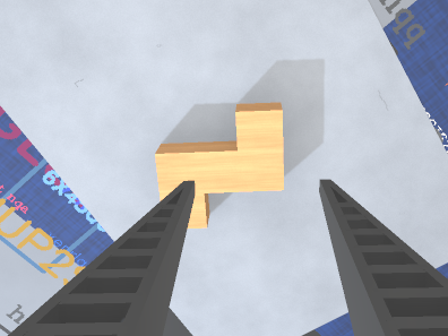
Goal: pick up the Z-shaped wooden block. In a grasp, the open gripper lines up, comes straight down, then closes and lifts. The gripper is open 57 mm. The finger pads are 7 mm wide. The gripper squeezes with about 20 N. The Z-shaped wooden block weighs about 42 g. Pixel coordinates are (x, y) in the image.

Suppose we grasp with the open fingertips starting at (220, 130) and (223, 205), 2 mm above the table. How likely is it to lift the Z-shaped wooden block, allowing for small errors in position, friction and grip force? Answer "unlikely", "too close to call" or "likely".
likely
